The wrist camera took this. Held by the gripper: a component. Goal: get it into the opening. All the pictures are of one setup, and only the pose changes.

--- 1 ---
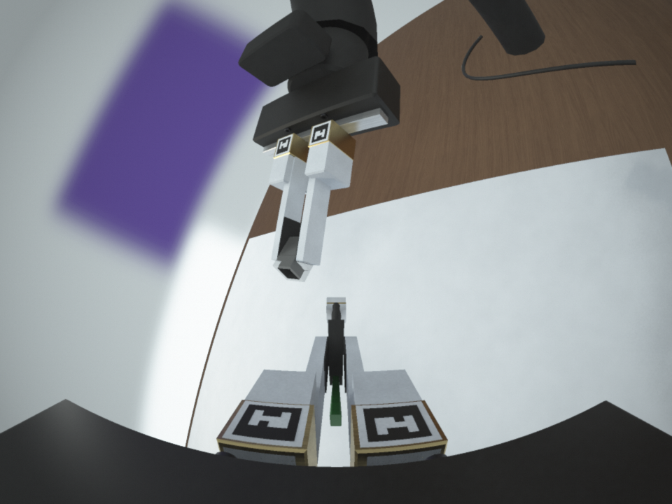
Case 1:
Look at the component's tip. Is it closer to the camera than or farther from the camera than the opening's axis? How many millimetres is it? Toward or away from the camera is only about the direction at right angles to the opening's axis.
Closer, 10.7 mm
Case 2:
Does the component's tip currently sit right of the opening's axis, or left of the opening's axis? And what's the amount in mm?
Right, 33.0 mm
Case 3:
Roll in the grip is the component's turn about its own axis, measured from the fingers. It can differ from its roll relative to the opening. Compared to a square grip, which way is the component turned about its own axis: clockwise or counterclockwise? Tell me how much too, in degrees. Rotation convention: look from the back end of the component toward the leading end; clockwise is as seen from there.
0°
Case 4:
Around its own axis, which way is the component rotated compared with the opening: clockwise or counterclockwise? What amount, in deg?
Clockwise, 25°
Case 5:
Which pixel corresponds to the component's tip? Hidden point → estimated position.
[336, 303]
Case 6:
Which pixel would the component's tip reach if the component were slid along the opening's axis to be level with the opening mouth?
[341, 293]
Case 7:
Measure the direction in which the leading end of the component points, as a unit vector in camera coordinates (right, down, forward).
[0.00, -0.55, 0.84]

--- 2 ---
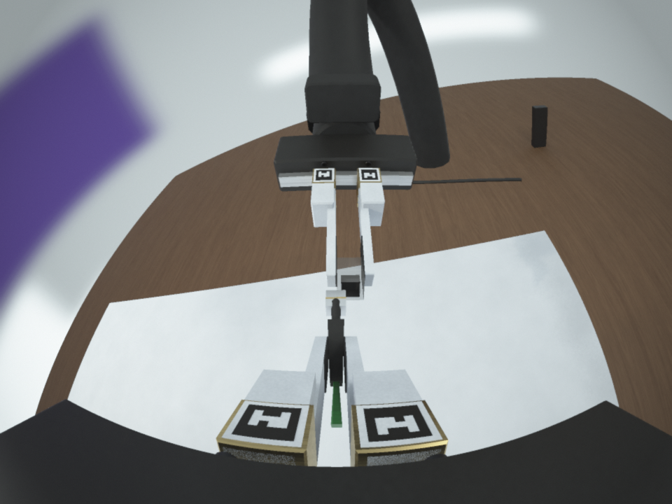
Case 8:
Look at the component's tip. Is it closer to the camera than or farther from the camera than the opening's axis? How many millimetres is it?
Closer, 2.8 mm
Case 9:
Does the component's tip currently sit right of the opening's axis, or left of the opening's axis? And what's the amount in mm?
Left, 8.3 mm
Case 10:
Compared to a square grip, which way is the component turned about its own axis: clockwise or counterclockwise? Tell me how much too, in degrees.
0°
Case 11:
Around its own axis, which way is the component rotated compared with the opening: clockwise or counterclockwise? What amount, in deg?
Clockwise, 1°
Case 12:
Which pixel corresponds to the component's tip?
[335, 295]
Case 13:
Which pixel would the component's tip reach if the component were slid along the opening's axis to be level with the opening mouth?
[336, 286]
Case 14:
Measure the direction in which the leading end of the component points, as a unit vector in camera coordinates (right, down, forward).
[-0.01, -0.72, 0.69]
